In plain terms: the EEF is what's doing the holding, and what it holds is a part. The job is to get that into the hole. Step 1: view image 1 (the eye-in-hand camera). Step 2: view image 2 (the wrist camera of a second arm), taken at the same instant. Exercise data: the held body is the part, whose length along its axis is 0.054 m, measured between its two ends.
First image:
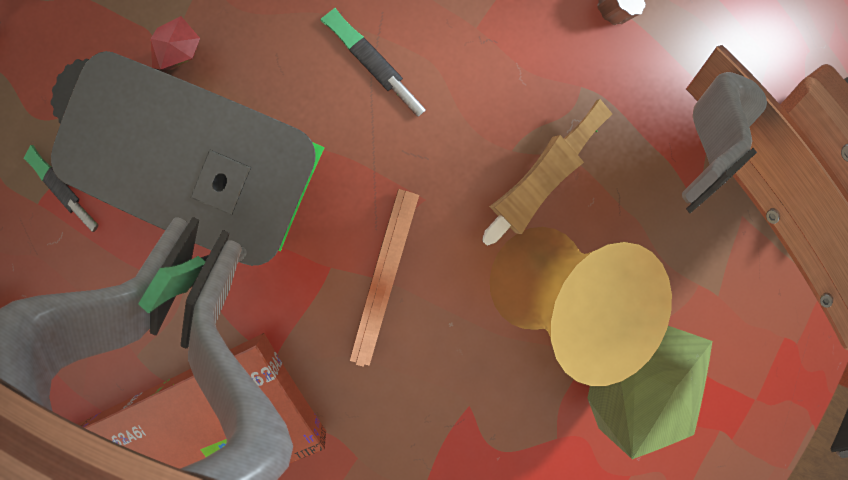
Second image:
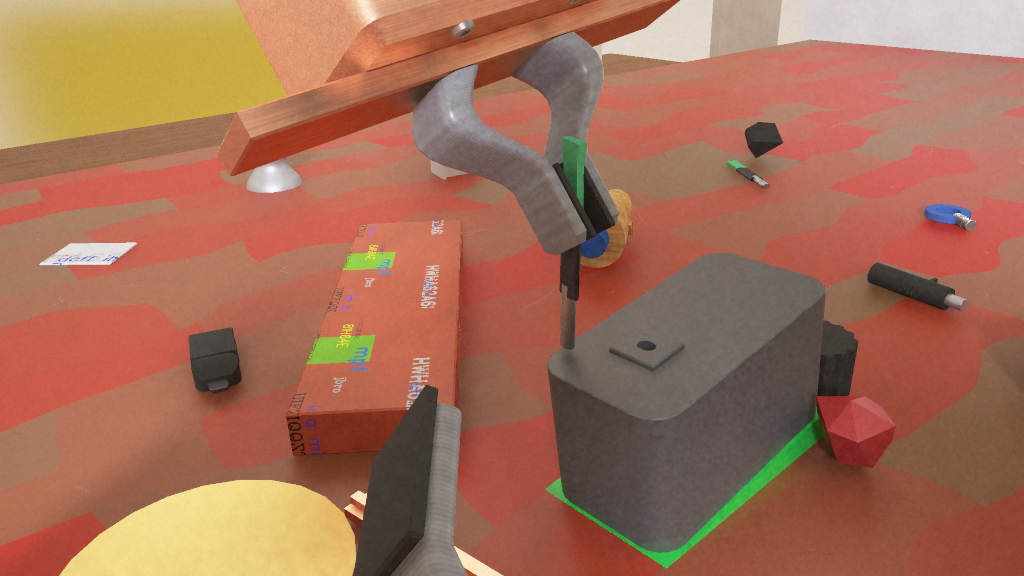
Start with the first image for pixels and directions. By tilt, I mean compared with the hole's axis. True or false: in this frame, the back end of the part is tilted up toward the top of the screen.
True
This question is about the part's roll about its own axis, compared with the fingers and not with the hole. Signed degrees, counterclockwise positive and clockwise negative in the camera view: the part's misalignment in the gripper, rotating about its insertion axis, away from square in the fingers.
-16°
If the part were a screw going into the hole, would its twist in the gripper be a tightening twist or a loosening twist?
It would be a tightening twist of 16 degrees.
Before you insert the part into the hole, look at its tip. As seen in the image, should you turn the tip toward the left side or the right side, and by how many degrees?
The left side, 6 degrees
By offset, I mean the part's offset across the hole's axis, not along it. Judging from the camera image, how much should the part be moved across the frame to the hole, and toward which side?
4.7 mm toward the left
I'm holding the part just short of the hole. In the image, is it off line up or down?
down
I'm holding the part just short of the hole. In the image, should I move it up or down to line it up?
up
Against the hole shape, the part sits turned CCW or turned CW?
CW
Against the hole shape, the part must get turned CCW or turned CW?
CCW
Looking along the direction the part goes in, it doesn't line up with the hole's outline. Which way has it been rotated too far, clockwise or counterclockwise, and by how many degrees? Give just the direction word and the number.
clockwise 16
